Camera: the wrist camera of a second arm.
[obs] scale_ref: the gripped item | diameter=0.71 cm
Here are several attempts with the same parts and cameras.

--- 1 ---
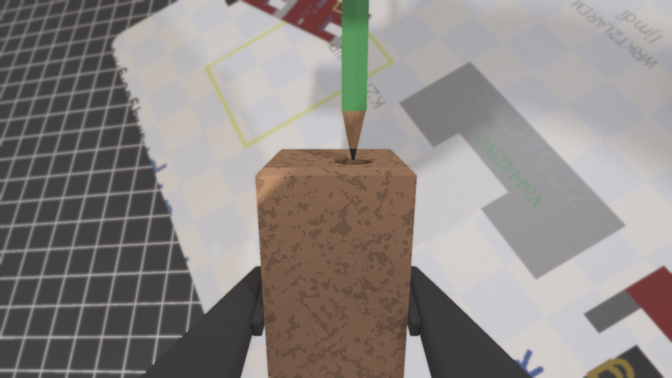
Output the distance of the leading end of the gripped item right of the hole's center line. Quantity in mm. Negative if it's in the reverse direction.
0.0
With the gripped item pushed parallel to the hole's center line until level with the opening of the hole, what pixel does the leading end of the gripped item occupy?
(353, 160)
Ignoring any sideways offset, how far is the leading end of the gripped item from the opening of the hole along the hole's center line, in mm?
0.1 mm

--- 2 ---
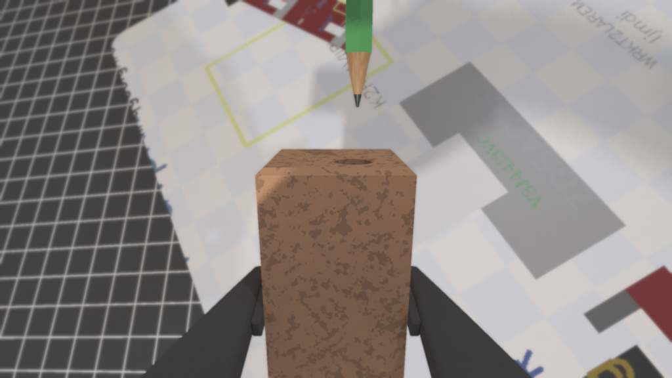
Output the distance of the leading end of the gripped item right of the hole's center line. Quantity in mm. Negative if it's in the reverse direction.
0.9
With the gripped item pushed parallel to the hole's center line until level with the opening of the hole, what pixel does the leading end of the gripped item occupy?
(356, 160)
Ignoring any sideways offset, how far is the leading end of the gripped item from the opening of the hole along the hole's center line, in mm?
13.6 mm
